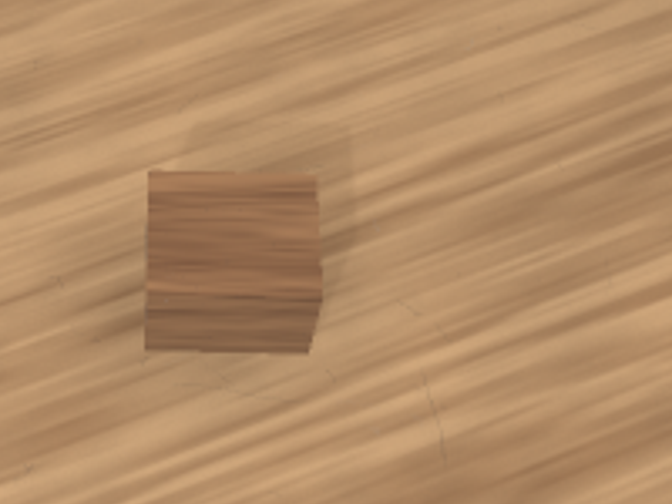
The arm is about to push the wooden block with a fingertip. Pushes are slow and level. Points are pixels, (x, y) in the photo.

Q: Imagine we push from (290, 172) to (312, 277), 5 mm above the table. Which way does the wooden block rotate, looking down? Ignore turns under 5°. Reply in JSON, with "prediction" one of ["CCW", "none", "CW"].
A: {"prediction": "CW"}
